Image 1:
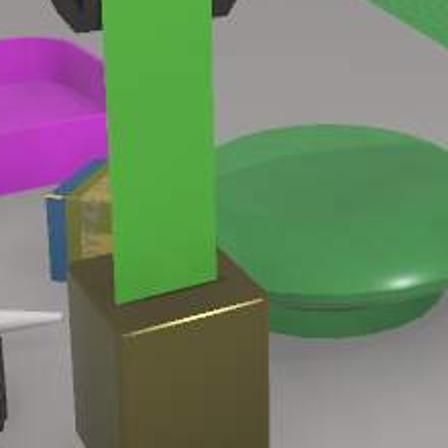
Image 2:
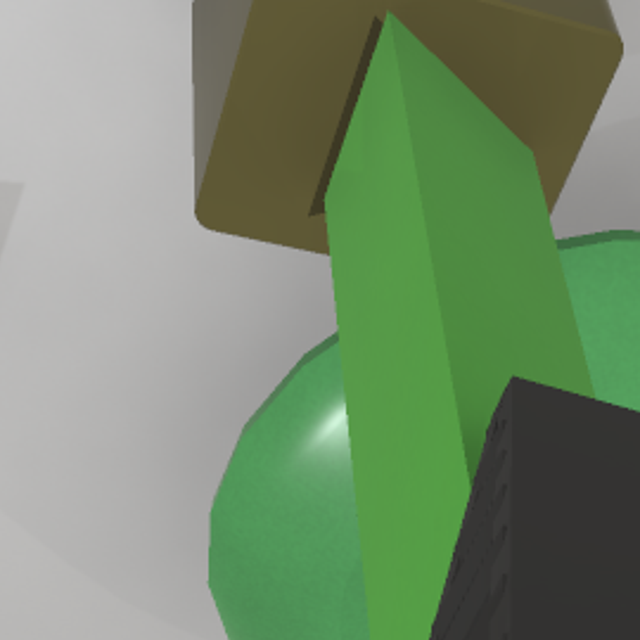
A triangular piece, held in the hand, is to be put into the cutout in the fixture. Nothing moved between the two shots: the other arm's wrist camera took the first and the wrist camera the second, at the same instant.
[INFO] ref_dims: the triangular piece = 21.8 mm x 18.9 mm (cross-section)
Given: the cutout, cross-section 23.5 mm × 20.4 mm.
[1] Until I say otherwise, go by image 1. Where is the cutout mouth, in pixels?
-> (165, 279)
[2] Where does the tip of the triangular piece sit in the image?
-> (156, 279)
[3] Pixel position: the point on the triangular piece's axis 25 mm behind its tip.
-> (152, 168)
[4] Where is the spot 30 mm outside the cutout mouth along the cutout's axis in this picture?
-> (161, 146)
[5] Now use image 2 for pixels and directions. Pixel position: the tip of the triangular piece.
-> (415, 123)
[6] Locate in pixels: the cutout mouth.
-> (404, 136)
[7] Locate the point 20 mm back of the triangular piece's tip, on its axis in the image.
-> (437, 245)
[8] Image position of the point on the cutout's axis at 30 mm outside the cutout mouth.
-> (436, 327)
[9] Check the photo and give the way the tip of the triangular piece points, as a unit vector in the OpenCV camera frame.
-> [-0.12, -0.73, 0.67]
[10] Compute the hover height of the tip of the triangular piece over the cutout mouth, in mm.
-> 0
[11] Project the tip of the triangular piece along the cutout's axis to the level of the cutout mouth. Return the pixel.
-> (415, 122)
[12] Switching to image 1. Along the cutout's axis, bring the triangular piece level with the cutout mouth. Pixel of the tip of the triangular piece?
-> (156, 280)
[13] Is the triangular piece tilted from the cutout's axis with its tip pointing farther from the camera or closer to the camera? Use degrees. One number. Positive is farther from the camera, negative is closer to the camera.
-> 0
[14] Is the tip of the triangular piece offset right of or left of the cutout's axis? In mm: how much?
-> 2 mm left
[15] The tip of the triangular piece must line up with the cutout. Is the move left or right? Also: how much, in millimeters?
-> 2 mm right
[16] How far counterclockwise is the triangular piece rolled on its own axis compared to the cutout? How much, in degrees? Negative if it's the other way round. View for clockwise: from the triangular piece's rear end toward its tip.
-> 0
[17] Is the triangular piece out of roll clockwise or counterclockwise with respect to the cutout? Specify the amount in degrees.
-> 0 degrees
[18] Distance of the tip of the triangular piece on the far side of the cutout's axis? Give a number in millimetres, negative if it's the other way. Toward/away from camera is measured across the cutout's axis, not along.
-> 0
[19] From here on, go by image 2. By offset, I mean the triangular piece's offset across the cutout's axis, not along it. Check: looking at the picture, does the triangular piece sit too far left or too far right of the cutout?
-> Too far right
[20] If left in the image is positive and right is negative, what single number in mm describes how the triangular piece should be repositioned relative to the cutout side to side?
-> +1 mm
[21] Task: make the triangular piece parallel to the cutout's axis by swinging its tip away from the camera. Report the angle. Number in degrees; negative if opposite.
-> 0
